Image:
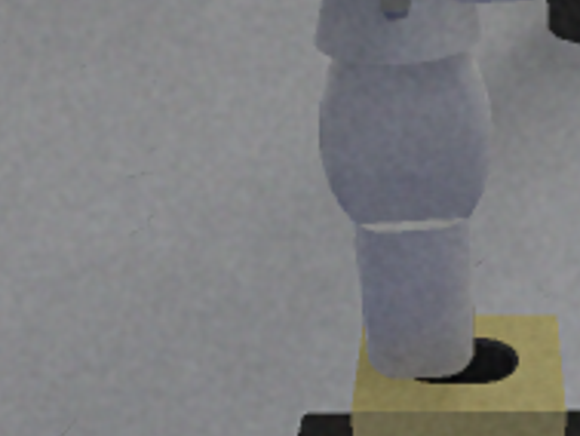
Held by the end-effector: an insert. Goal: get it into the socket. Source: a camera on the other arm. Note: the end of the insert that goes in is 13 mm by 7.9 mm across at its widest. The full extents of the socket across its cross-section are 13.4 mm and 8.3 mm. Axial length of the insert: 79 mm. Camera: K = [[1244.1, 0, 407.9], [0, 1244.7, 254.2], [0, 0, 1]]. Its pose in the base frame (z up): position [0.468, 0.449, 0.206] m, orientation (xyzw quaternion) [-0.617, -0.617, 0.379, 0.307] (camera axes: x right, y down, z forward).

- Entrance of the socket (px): (459, 360)
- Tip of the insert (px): (421, 353)
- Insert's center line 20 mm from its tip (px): (413, 239)
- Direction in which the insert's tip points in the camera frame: [0.05, 0.69, 0.72]
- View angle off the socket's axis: 54°
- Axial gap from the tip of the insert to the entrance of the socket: 1.2 mm
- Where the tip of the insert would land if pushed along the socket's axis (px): (421, 361)
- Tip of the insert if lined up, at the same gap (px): (458, 352)
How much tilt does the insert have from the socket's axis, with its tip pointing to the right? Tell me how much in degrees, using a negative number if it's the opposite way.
1
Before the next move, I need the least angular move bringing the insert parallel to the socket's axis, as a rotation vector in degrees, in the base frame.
[0, -15, 1]
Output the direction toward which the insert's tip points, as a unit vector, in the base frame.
[-0.25, -0.05, -0.97]
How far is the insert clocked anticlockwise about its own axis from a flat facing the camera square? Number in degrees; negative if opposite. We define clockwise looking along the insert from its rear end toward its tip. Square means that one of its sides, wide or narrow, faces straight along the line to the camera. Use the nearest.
-1
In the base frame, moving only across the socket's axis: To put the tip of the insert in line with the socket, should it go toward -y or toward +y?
+y
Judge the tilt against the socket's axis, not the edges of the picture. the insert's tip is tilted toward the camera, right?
no
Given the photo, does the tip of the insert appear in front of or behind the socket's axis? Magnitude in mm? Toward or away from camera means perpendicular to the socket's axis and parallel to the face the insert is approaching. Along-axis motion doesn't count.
0.0 mm
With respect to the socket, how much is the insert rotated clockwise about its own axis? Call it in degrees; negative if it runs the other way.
-4
